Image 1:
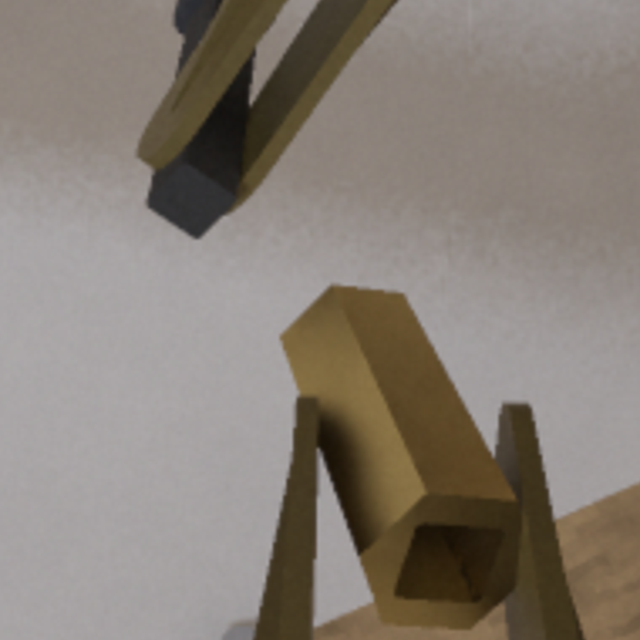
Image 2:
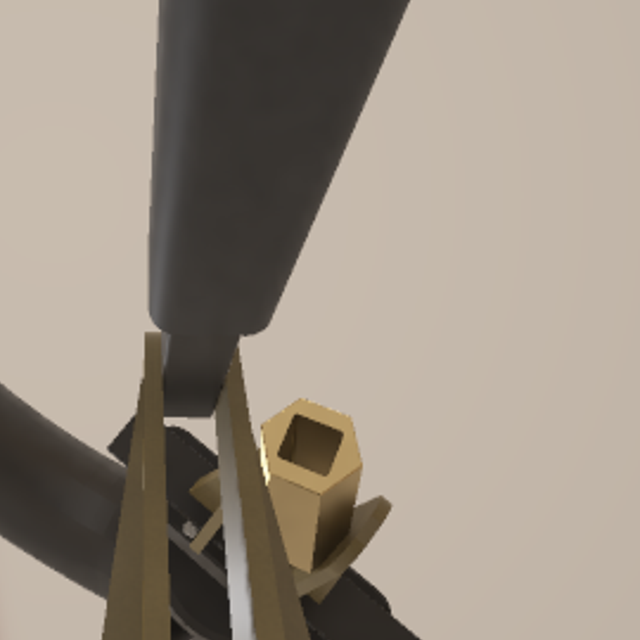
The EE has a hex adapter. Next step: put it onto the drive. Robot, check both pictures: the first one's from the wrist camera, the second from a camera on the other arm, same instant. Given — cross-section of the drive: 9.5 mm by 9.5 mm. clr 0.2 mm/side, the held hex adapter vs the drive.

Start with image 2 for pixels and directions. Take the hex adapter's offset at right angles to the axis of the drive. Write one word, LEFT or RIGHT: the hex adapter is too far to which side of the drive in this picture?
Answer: RIGHT

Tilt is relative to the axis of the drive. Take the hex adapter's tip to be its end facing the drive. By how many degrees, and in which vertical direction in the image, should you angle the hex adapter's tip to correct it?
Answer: 14° down

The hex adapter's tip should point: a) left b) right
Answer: b

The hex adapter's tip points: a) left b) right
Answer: a

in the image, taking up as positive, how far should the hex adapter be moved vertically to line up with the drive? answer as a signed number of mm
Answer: +6.6 mm

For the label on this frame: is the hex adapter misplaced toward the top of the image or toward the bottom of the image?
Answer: Bottom

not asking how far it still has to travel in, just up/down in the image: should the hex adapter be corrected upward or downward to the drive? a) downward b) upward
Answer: b
